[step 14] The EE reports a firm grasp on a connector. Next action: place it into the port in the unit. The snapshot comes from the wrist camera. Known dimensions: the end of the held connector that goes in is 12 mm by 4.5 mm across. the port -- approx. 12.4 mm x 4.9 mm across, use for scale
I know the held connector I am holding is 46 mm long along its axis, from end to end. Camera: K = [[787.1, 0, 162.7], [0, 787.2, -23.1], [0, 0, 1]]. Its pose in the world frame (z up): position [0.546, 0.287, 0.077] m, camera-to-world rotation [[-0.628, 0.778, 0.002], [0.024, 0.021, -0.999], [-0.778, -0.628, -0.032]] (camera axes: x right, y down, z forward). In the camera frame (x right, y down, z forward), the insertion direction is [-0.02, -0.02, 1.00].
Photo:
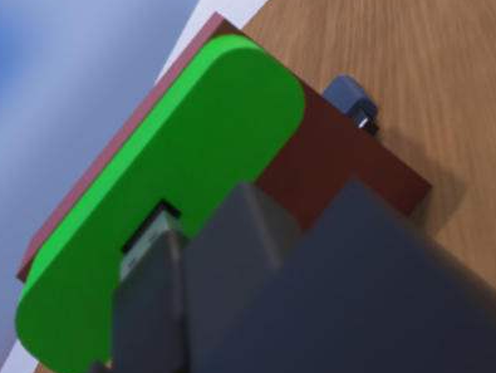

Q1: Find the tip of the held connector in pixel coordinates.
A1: (151, 244)
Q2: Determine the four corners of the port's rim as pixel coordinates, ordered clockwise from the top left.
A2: (162, 196), (183, 213), (140, 267), (118, 250)
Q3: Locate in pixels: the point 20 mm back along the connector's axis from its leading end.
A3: (158, 298)
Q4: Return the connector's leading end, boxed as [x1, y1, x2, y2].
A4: [119, 209, 184, 279]
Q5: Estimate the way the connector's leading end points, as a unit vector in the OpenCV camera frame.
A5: [-0.06, -0.06, 1.00]
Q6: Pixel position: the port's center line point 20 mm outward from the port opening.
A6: (152, 277)
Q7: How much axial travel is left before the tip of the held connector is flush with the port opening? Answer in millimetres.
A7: 6.2 mm
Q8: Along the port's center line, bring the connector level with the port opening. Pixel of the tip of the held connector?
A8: (151, 232)
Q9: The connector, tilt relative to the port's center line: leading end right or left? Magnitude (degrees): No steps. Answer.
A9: 2.2° left
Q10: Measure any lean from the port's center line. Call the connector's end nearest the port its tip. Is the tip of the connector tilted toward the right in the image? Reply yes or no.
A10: no
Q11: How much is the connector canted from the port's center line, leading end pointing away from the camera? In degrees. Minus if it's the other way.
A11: -2.0
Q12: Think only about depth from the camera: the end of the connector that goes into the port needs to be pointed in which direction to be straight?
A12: Away from the camera
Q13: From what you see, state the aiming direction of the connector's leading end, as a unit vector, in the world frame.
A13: [0.00, -1.00, 0.05]
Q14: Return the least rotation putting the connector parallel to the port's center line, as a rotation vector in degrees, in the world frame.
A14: [3, 0, 0]
